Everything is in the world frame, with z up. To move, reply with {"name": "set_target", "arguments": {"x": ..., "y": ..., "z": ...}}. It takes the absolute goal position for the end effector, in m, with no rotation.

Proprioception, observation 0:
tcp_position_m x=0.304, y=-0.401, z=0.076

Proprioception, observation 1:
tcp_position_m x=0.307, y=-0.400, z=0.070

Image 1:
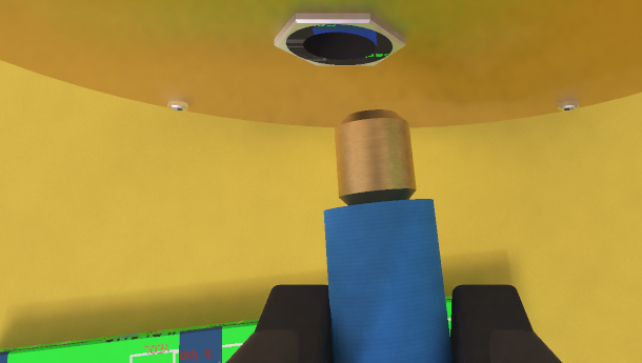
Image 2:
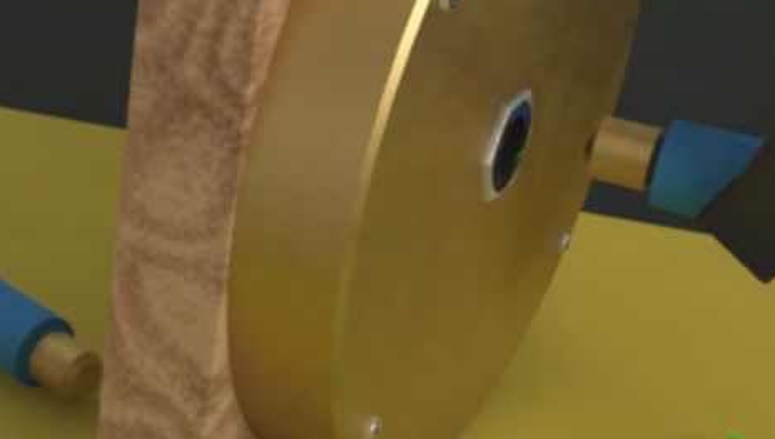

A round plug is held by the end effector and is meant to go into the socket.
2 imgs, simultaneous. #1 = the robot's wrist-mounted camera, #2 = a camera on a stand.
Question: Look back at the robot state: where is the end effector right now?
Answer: x=0.307, y=-0.400, z=0.070
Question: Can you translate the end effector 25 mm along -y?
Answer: {"name": "set_target", "arguments": {"x": 0.307, "y": -0.425, "z": 0.070}}
